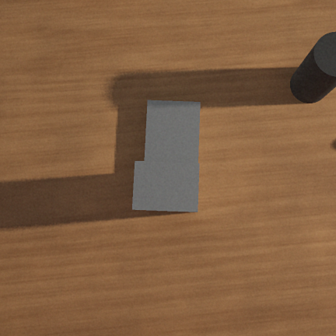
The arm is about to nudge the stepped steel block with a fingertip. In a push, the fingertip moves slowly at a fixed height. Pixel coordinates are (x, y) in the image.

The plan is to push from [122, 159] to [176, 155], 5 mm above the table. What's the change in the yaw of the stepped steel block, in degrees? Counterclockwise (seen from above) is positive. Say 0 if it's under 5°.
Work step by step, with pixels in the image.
In the image, it goes mostly right.
The center of mass is at [169, 175].
The push's line passes above the center of mass.
Pushing right, above the center of mass, turns it clockwise.
Answer: -31
